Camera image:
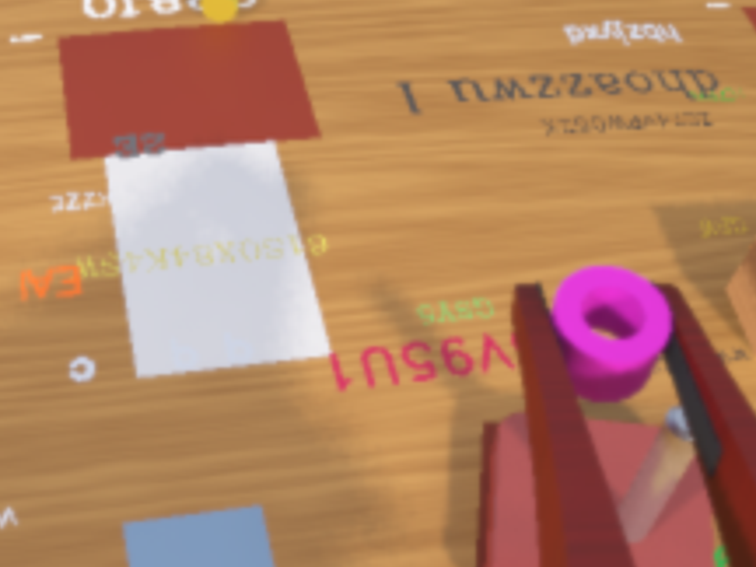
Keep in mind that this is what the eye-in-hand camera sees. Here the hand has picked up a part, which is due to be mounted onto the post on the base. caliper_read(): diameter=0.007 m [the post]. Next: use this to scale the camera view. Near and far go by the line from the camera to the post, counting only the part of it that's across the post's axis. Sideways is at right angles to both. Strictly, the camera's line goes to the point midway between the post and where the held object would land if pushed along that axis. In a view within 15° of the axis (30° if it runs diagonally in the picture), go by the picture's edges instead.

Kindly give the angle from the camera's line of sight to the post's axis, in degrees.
37°

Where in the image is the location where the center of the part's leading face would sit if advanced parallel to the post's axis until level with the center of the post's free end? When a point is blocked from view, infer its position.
(584, 387)

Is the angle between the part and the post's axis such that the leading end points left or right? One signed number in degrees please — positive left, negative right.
0

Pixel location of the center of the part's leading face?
(597, 355)

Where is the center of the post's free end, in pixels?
(689, 418)

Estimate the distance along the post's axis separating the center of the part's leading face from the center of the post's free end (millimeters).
8.7 mm

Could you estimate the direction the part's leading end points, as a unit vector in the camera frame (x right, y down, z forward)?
[0.01, 0.59, 0.80]

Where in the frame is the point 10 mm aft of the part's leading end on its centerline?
(612, 315)

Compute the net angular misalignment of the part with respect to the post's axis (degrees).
0°
